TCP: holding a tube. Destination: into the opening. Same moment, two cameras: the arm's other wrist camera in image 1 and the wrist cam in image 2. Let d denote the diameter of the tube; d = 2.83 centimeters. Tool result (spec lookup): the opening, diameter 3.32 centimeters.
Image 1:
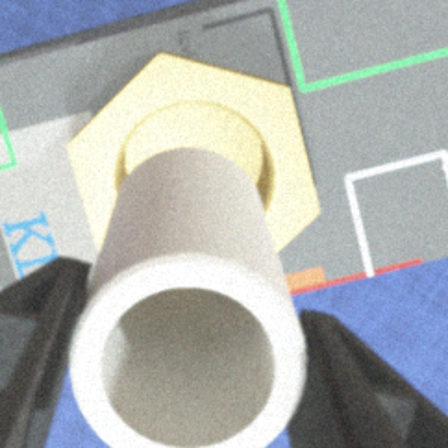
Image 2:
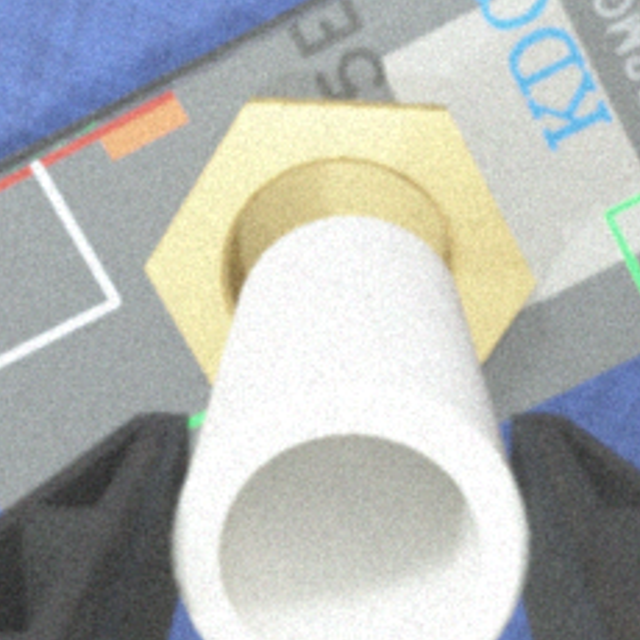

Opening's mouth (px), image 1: (194, 179)
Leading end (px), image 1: (187, 220)
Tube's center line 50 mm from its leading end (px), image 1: (187, 350)
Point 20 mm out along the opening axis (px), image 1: (195, 208)
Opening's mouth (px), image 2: (341, 275)
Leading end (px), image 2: (350, 327)
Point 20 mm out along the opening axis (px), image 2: (339, 320)
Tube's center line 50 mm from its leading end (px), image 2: (350, 528)
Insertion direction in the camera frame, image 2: [0.00, -0.18, 0.98]
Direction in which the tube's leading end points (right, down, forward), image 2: [0.00, -0.18, 0.98]
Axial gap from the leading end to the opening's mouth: 25.3 mm
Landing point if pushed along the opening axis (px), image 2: (350, 269)
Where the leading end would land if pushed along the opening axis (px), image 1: (187, 182)

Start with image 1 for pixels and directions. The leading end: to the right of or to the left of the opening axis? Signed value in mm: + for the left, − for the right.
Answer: 1.5

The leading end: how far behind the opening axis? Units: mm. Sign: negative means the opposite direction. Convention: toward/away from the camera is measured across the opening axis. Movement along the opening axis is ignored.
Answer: 0.6
